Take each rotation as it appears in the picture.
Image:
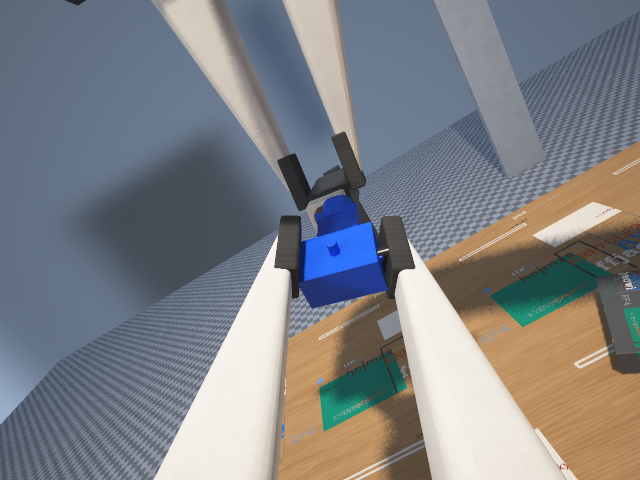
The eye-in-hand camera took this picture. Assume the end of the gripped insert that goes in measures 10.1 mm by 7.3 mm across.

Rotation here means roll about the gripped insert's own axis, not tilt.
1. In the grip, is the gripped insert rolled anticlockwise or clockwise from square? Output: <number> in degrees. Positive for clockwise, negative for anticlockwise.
-21
